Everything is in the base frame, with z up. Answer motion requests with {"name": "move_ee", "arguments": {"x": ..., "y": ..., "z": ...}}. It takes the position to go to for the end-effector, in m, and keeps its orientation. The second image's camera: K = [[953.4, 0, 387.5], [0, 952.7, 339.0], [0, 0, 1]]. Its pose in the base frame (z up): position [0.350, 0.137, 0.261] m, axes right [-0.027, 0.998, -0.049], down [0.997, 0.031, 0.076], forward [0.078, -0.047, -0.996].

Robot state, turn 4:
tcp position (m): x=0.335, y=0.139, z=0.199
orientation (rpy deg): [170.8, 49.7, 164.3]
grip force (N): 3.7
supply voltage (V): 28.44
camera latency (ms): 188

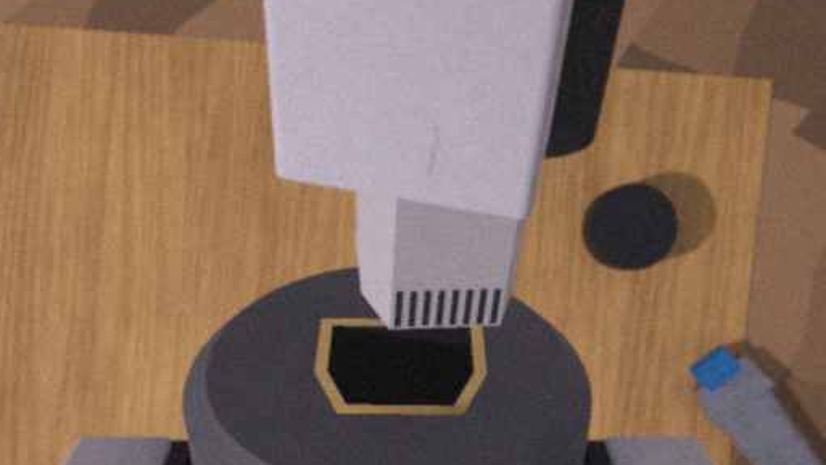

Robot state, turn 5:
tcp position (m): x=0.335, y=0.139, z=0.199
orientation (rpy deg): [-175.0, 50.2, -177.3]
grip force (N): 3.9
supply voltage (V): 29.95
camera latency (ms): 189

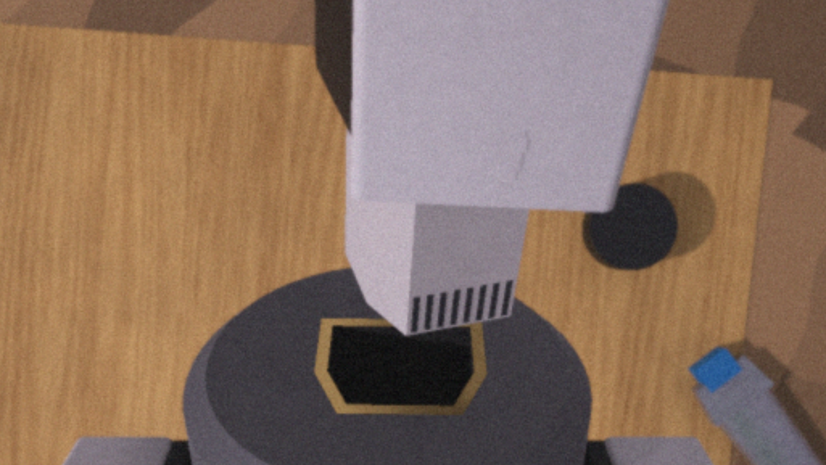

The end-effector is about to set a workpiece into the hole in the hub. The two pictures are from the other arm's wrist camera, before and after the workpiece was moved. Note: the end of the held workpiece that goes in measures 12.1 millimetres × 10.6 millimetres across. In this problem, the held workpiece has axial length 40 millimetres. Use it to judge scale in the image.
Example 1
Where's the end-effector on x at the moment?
0.335
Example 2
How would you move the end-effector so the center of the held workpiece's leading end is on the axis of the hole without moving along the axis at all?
{"name": "move_ee", "arguments": {"x": 0.335, "y": 0.136, "z": 0.199}}
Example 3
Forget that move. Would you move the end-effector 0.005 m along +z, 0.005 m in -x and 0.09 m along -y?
{"name": "move_ee", "arguments": {"x": 0.330, "y": 0.049, "z": 0.204}}
